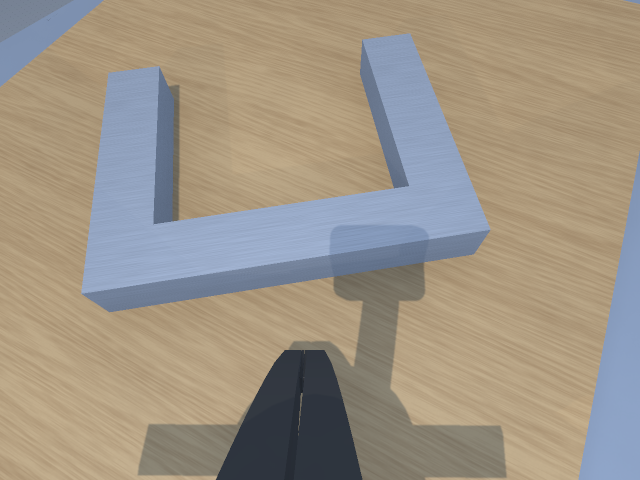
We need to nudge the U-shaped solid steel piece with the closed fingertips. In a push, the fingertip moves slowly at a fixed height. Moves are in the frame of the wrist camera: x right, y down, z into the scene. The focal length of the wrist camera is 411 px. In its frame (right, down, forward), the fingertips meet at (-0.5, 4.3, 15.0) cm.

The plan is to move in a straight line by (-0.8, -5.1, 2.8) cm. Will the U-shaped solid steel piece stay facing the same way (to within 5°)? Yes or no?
Yes
